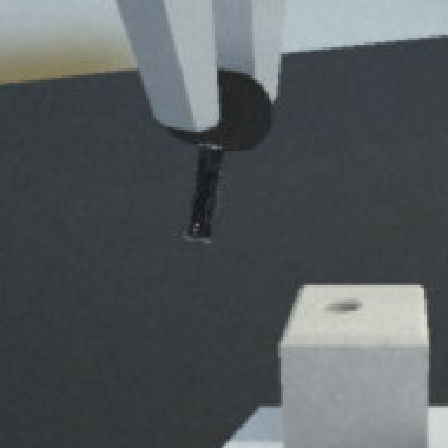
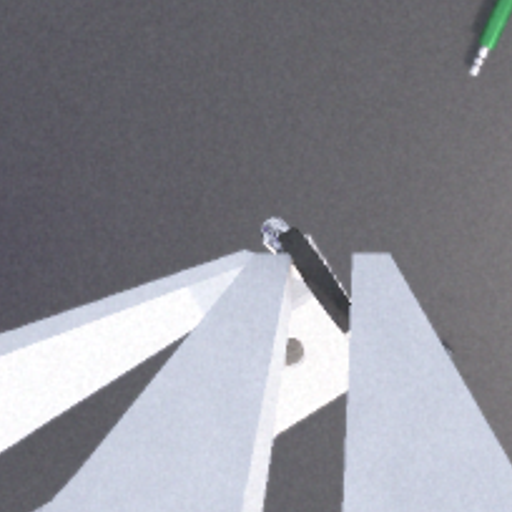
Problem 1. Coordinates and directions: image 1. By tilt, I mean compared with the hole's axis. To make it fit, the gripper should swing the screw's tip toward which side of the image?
Right
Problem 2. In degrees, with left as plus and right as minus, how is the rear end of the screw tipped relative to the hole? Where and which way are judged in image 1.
-11°
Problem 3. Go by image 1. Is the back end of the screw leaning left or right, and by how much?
Right, 11°
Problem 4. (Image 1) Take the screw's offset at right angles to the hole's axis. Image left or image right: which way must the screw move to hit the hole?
Image right
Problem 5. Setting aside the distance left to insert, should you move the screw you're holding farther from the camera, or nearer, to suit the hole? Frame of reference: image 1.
Nearer
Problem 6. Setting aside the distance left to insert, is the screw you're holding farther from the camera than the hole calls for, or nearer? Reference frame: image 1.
Farther
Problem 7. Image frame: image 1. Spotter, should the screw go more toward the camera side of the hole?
Yes
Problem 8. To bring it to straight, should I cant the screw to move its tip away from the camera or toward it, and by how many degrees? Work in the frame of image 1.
Tip away from the camera, 12°
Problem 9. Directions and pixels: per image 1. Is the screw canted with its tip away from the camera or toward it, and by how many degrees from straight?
Tip toward the camera, 12°
